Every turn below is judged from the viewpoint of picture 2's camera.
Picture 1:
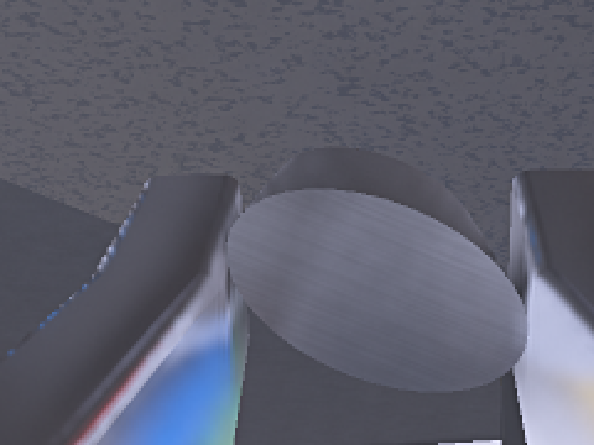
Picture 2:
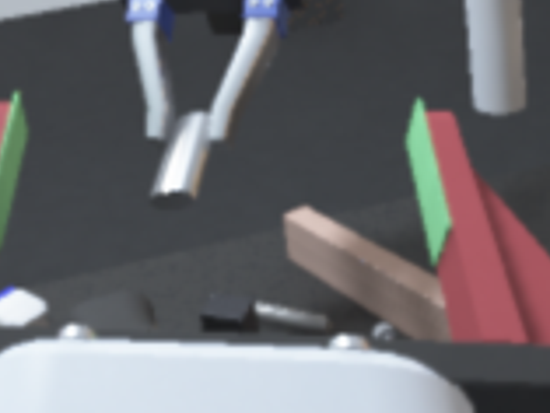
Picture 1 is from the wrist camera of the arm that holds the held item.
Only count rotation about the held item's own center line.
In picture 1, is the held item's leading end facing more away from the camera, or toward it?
Away
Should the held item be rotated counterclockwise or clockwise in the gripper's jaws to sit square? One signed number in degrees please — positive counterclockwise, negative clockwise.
-23
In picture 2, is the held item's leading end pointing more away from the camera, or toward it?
Toward
